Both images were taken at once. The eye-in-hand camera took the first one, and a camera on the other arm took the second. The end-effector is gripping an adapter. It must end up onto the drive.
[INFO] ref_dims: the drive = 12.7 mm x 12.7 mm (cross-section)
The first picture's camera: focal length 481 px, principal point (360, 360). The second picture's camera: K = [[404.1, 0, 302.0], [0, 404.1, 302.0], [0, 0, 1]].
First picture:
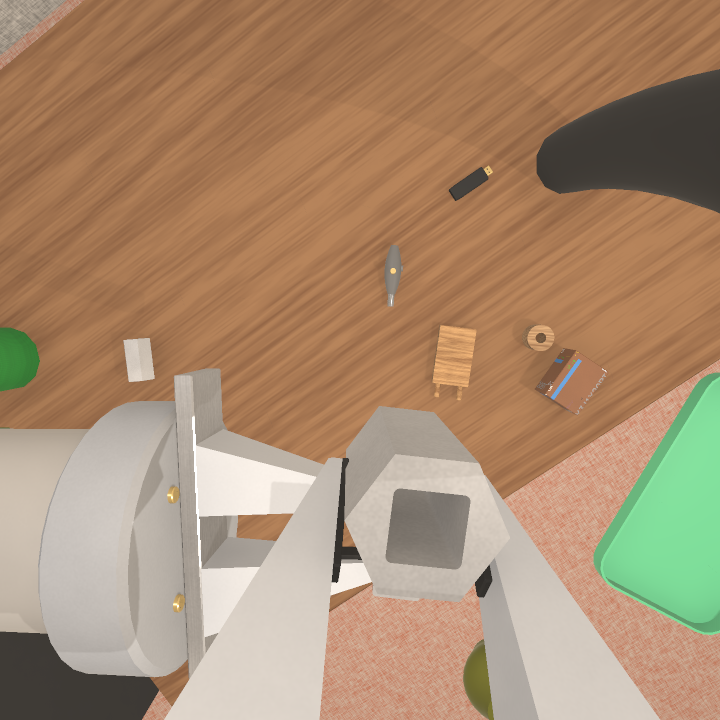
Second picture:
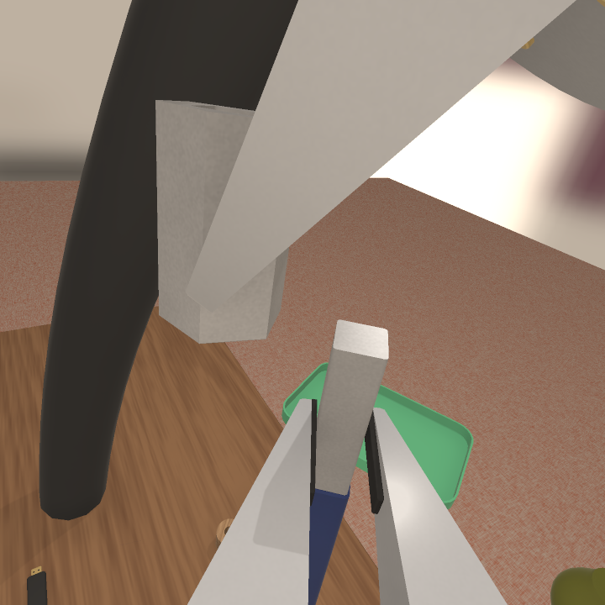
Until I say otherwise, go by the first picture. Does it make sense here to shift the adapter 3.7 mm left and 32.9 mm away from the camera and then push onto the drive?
Not yet. Tilt the adapter's back end 4 deg left, pivoting on its leading end. Then make that move, and guide it straight on.
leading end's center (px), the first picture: (400, 455)
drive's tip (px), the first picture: (398, 576)
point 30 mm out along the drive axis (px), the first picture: (403, 653)
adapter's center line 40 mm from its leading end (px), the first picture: (424, 520)
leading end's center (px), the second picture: (223, 313)
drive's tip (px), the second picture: (361, 338)
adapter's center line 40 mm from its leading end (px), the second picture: (234, 130)
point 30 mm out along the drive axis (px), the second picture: (392, 216)
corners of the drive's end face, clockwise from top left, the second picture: (337, 319), (387, 329), (388, 360), (332, 348)
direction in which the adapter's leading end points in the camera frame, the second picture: [-0.14, 0.88, 0.45]
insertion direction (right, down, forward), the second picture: [-0.13, 0.85, 0.50]
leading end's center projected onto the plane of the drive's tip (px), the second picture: (222, 317)
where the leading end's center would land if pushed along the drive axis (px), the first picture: (400, 454)
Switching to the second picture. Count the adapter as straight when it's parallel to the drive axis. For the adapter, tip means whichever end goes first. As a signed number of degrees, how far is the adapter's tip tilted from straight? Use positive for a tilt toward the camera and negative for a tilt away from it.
+4°
